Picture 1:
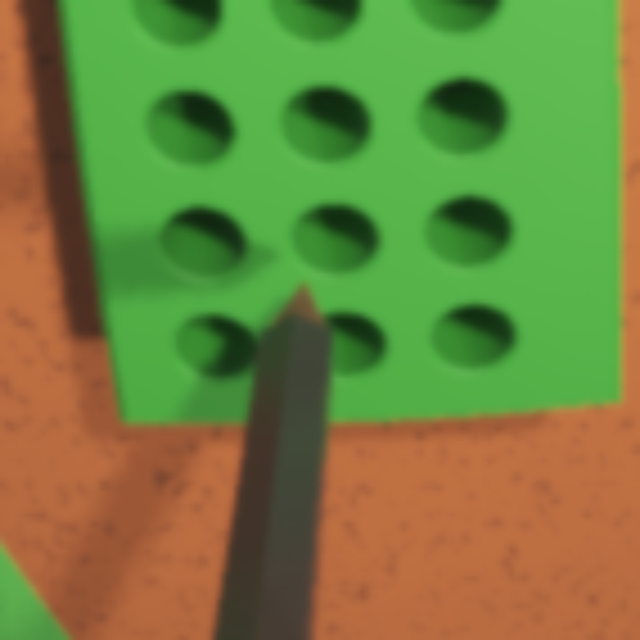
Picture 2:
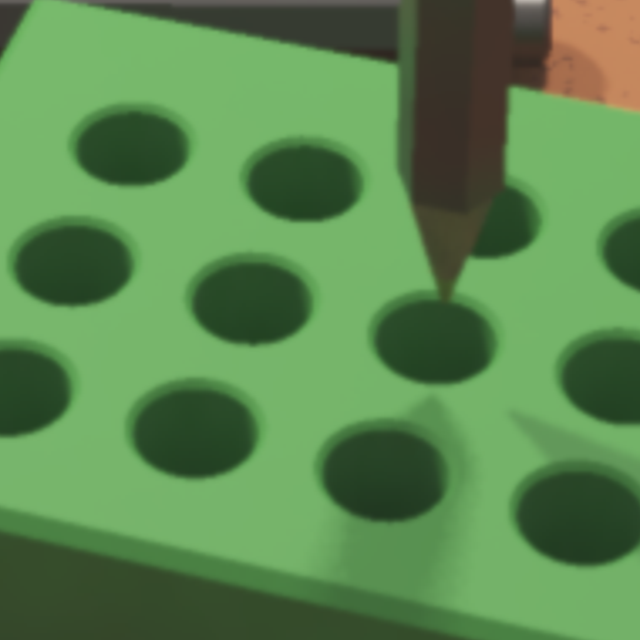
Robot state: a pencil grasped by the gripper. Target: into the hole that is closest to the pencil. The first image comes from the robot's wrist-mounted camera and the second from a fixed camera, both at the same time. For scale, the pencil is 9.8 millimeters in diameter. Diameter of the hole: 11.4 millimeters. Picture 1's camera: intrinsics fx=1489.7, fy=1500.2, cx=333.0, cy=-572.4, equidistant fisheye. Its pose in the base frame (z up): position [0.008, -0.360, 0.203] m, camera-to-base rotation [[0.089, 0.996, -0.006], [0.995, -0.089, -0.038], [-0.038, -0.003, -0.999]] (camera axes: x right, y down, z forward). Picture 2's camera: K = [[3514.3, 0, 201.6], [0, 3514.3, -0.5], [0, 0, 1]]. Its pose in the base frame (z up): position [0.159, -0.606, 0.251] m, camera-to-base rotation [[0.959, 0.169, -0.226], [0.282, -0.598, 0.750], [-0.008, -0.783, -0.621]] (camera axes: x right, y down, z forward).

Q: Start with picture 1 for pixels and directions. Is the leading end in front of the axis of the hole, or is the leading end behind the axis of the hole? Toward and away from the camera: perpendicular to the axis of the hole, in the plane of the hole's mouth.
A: Behind

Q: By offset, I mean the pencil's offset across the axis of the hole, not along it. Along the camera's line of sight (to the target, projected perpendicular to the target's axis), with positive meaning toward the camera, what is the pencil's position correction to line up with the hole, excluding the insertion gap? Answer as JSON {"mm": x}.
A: {"mm": 2.0}

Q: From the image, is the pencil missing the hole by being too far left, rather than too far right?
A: Yes

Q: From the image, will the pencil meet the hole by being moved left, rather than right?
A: No

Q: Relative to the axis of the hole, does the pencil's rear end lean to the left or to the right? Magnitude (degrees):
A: 0°
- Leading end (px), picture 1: [304, 284]
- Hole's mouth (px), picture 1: [334, 241]
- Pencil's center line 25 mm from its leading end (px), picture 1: [291, 396]
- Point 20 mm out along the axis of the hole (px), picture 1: [328, 323]
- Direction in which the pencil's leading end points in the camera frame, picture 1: [0.04, 0.01, 1.00]
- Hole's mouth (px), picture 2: [436, 336]
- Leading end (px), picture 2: [445, 298]
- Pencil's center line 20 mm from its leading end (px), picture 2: [452, 128]
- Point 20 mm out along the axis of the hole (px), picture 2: [443, 172]
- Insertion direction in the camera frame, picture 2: [0.01, 0.78, 0.62]
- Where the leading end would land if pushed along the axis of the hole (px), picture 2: [441, 366]
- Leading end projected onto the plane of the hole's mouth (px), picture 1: [307, 251]

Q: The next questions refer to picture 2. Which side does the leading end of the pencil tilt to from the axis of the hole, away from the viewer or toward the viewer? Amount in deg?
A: 0°
